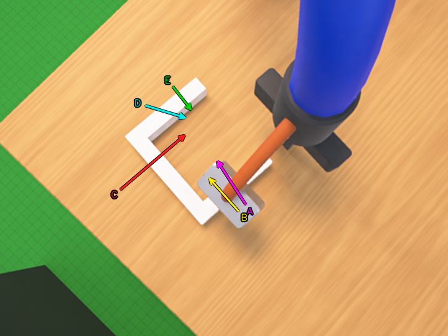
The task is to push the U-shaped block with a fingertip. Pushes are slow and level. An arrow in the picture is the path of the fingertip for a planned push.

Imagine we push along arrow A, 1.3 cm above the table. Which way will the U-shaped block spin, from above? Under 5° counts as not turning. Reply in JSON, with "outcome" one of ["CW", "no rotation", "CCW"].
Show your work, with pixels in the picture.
The push goes from (245, 204) to (217, 161).
In the picture, it goes mostly up.
The center of mass is at (190, 158).
The push's line passes right of the center of mass.
Pushing up, right of the center of mass, turns it counterclockwise.
Answer: {"outcome": "CCW"}
